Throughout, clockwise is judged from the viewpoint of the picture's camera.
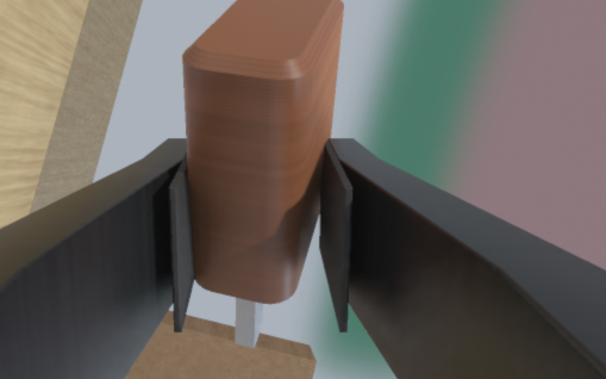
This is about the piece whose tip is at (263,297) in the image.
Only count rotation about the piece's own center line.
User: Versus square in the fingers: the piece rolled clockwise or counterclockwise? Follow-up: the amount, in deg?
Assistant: 16° clockwise

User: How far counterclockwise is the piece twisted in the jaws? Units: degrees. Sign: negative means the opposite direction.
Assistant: -16
